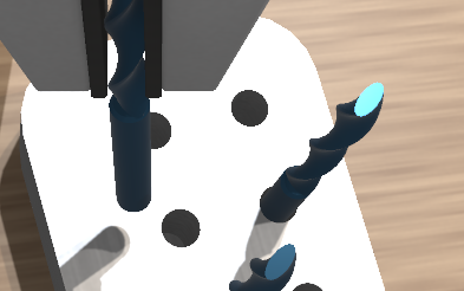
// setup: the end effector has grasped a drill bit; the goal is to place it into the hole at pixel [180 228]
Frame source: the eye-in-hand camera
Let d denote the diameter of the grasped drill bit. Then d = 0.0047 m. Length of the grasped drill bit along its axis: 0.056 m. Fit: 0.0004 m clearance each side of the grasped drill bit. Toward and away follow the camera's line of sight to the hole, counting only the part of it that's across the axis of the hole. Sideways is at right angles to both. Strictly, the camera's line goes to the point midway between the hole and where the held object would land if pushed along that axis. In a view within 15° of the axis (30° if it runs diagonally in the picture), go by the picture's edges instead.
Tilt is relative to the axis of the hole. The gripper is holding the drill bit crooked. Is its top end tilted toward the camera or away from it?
away

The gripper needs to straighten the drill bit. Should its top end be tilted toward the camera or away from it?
toward

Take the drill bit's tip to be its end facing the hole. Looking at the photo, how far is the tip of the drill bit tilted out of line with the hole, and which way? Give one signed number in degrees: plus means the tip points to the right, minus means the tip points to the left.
10.8°

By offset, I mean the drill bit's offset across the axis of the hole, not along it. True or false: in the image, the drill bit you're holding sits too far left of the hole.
True

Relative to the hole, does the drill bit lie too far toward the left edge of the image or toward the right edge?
It lies too far toward the left edge.
